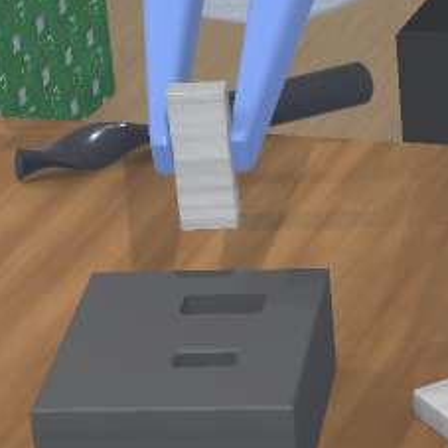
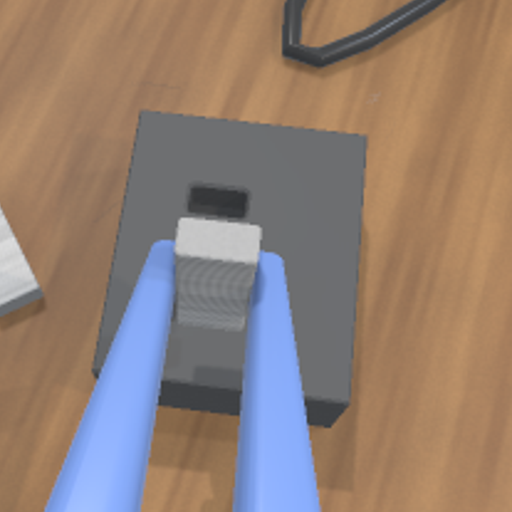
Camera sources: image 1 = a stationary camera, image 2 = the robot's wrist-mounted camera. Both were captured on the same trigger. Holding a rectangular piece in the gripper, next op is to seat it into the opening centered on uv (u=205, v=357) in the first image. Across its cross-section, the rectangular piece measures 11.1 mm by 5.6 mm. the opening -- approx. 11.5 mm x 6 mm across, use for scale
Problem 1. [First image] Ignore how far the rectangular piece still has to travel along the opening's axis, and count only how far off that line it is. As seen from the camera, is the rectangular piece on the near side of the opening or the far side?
far

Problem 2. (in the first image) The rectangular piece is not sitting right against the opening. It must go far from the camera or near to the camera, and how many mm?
Near to the camera, by 28.5 mm.

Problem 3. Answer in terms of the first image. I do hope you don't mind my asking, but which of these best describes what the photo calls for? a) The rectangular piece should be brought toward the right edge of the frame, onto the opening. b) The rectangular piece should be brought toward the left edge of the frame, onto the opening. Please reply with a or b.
b

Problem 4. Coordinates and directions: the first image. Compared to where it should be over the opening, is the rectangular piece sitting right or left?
right

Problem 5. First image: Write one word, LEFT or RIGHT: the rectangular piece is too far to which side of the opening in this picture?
RIGHT
